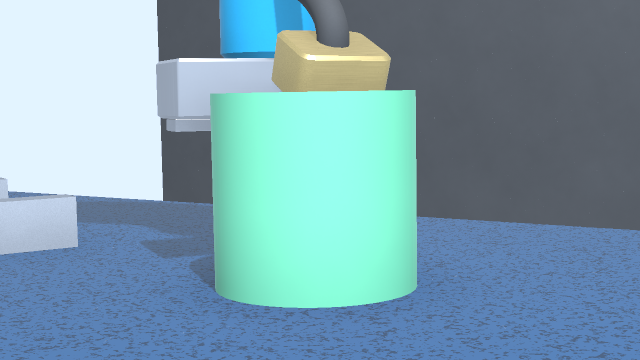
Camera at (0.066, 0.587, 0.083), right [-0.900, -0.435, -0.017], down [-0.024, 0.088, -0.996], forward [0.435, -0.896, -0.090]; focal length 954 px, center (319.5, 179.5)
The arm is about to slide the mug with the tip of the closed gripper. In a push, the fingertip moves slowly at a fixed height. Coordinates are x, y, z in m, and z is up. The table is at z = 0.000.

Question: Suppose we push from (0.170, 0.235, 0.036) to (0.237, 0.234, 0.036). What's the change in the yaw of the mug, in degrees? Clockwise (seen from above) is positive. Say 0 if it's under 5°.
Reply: 35
